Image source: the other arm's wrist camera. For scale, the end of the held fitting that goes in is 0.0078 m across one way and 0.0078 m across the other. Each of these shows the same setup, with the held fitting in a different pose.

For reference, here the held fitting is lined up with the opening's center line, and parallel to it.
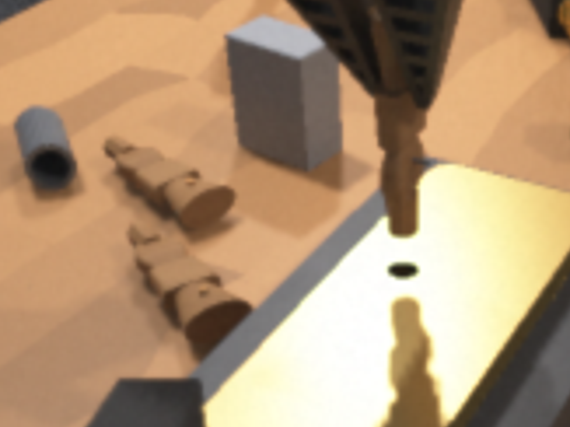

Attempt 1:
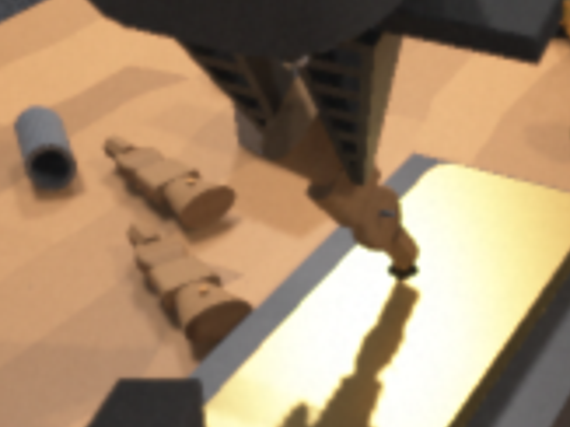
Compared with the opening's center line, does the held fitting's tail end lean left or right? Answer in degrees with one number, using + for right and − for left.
-26

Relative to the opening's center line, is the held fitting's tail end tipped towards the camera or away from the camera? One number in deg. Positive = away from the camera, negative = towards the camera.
-22

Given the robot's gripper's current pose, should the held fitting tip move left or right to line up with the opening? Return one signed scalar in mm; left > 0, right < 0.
1.1

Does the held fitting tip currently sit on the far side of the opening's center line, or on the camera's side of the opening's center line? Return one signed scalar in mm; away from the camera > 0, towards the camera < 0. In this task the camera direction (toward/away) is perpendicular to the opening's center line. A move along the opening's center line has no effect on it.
-0.9

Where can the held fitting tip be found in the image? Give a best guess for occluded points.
x=407, y=255

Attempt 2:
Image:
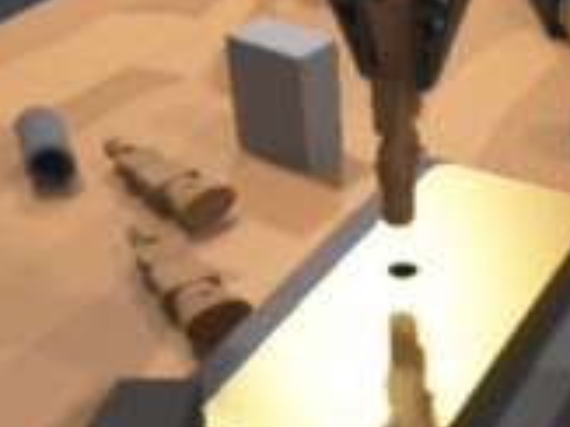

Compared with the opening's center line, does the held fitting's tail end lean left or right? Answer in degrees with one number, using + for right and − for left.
0

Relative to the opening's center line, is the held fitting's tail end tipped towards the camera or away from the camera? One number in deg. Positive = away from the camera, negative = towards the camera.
2

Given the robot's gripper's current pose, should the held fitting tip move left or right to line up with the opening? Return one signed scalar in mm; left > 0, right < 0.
-1.1

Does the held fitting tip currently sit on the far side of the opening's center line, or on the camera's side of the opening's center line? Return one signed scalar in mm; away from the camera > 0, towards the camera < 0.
-1.2

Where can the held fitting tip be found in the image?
x=398, y=221
